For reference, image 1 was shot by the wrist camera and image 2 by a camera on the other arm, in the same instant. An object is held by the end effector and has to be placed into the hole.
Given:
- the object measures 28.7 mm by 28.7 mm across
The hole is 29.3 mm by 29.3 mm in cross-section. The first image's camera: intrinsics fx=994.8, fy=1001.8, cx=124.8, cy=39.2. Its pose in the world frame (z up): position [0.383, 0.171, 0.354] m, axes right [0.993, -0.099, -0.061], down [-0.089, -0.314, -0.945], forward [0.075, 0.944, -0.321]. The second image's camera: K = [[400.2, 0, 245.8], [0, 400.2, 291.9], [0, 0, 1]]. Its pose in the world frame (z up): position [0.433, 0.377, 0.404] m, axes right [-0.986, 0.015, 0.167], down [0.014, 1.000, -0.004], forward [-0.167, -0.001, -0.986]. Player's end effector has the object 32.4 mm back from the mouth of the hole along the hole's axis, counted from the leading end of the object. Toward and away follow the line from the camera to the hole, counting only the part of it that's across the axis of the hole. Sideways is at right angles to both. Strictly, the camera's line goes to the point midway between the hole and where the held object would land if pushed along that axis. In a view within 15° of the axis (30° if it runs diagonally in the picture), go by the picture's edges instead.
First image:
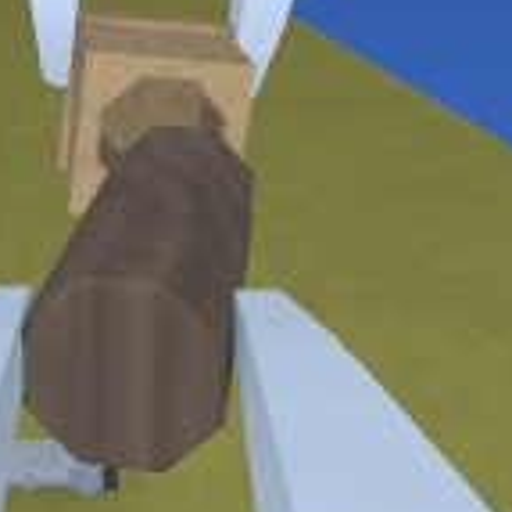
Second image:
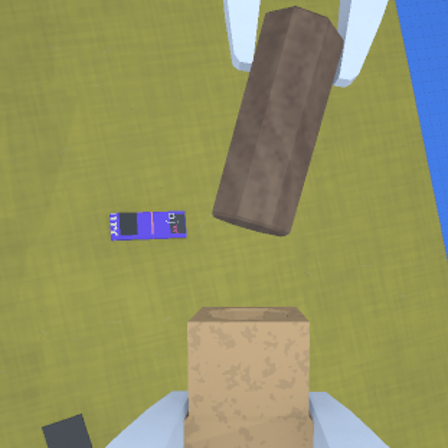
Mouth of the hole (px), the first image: (162, 141)
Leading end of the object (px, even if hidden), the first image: (182, 193)
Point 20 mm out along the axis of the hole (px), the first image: (174, 171)
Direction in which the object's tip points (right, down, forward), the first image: [0.18, -0.21, 0.96]
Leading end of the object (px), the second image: (249, 226)
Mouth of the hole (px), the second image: (249, 313)
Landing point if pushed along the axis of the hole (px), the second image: (249, 313)
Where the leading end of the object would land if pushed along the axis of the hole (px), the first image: (162, 140)

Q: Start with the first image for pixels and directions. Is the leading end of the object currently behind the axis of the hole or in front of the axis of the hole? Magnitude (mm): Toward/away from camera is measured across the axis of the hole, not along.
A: 0 mm

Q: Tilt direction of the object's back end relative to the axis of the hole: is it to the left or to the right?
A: Left

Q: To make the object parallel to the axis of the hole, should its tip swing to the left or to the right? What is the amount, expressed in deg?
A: 14.2° left

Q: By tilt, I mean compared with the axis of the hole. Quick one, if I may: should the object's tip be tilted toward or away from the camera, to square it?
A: Toward

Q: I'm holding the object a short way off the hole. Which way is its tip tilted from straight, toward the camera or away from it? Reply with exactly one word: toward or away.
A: away

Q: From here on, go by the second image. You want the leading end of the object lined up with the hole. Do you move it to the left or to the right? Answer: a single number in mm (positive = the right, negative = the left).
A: 0
